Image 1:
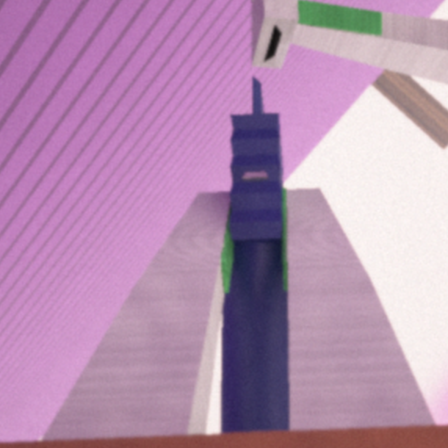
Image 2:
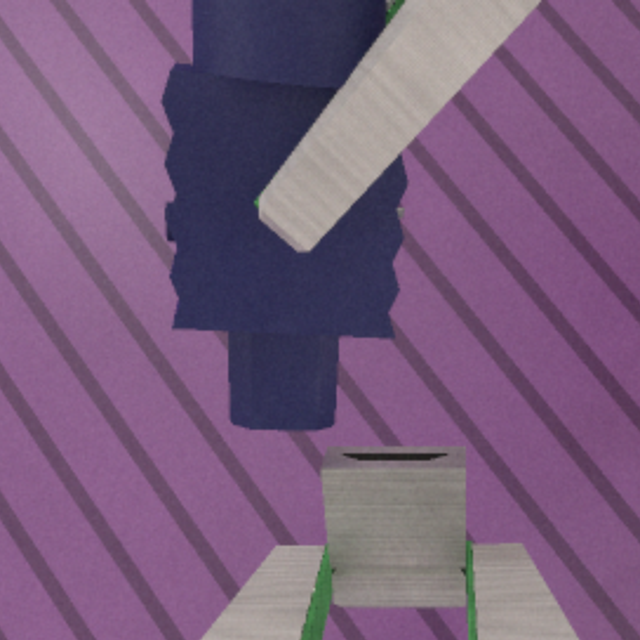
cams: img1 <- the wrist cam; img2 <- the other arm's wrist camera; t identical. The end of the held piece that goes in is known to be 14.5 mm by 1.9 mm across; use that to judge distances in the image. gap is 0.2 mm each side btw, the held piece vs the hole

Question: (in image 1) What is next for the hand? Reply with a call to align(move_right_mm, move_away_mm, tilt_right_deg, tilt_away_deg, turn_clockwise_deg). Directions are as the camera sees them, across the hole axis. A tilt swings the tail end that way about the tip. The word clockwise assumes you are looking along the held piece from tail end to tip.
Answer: align(3.7, -15.0, 0, 7, 12)
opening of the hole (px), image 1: [273, 44]
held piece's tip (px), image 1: [258, 93]
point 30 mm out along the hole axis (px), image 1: [276, 172]
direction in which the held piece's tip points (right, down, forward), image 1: [-0.04, -0.91, 0.42]
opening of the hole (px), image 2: [394, 457]
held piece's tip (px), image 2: [283, 427]
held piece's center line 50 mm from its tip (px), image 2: [290, 3]
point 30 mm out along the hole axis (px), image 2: [383, 231]
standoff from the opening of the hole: 3.9 mm
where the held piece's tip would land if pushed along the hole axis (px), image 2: [286, 453]
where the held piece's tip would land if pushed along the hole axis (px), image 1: [258, 78]
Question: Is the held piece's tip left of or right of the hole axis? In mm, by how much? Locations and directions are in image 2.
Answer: left, 15.0 mm
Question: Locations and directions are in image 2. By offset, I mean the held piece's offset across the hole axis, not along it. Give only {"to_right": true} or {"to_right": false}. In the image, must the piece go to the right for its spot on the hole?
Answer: {"to_right": true}
